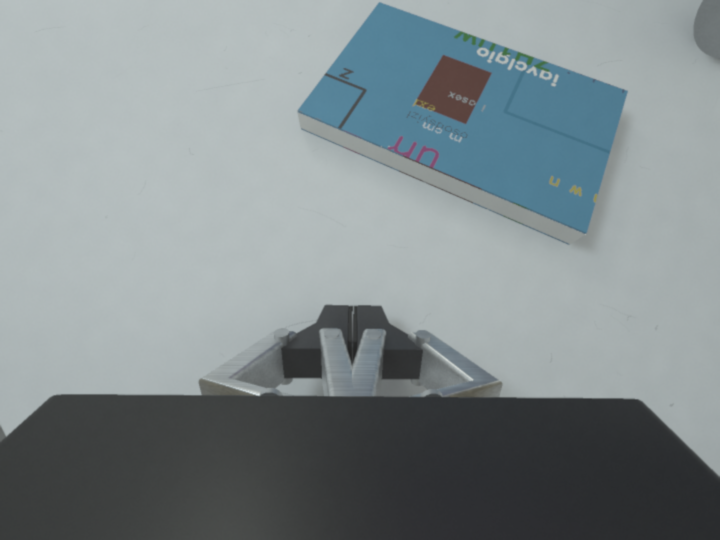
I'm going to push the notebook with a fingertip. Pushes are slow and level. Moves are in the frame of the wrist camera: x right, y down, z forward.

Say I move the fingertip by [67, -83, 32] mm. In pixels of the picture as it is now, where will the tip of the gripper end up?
[495, 133]

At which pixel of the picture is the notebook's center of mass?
[463, 110]

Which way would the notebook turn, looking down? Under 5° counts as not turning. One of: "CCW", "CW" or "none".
CCW
